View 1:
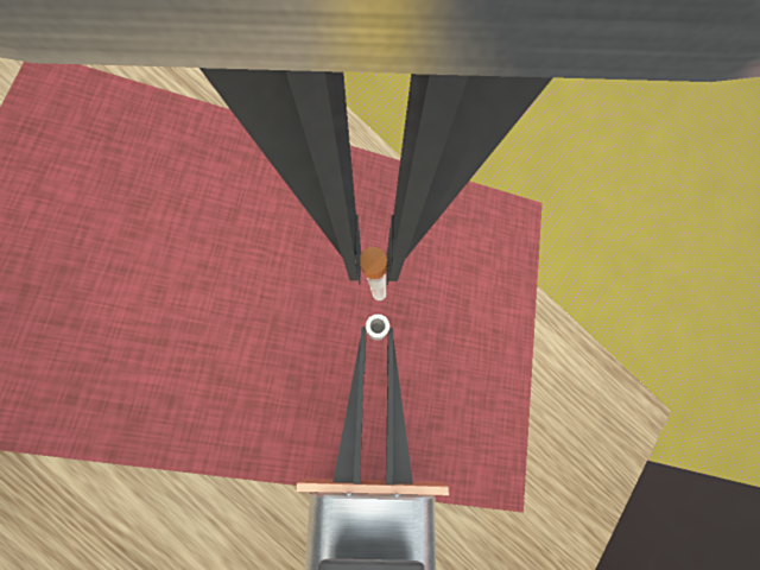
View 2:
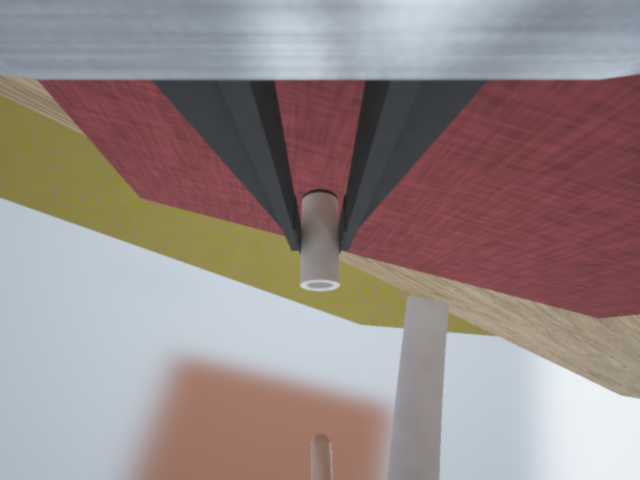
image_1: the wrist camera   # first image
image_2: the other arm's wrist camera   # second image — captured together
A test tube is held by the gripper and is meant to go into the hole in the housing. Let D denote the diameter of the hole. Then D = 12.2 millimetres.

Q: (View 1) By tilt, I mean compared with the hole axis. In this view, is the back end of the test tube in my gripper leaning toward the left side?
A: Yes

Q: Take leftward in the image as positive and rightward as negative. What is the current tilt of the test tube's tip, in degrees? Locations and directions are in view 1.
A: -3°

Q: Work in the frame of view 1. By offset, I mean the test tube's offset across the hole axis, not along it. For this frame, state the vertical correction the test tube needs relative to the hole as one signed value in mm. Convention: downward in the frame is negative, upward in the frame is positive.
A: -15 mm

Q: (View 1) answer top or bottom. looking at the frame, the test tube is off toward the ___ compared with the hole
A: top

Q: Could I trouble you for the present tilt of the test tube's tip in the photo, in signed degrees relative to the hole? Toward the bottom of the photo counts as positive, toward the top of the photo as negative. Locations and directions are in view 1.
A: -2°

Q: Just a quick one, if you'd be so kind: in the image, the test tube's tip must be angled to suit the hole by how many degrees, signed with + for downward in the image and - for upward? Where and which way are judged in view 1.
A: +2°

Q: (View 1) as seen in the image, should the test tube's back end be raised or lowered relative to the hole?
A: it should be raised.
